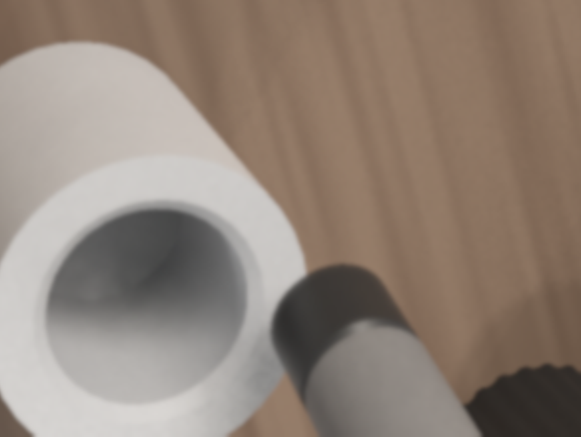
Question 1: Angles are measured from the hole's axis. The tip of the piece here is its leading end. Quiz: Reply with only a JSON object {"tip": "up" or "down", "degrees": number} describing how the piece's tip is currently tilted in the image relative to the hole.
{"tip": "up", "degrees": 12}

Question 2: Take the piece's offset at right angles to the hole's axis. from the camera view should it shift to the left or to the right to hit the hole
to the left

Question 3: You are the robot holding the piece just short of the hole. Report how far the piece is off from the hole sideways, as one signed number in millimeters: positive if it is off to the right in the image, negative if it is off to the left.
+12 mm
